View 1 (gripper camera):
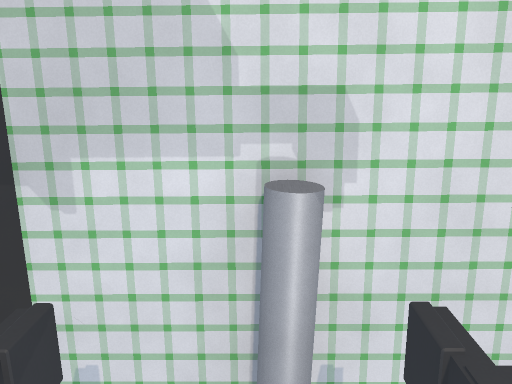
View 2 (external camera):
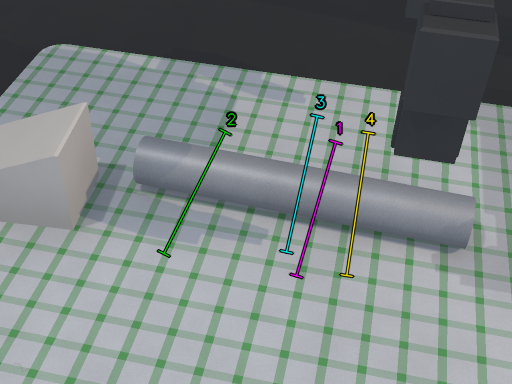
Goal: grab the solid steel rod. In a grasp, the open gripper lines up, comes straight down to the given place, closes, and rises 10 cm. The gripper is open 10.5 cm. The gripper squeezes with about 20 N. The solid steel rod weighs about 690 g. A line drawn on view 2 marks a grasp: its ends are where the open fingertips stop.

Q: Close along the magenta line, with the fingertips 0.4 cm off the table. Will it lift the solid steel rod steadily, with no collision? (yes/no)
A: yes
